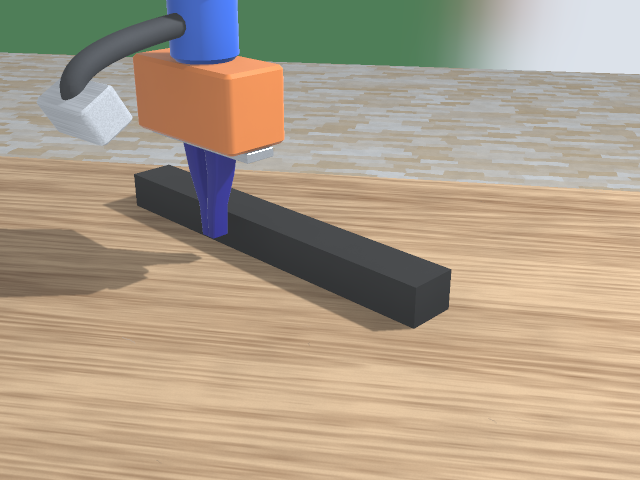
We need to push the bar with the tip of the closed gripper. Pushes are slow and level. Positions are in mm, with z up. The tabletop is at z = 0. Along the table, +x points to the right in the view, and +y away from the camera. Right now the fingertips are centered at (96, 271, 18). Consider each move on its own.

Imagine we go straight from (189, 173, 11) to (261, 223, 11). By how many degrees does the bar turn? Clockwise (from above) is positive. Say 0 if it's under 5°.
-21

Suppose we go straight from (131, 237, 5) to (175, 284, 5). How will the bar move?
It slides, and turns counterclockwise by about 20° (seen from above).

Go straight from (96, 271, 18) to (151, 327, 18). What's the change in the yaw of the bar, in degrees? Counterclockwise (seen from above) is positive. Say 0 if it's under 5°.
-26

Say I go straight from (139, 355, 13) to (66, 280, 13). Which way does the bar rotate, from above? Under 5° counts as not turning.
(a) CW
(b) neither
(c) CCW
c

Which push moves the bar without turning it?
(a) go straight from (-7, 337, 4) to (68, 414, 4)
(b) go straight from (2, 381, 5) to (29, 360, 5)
(b)
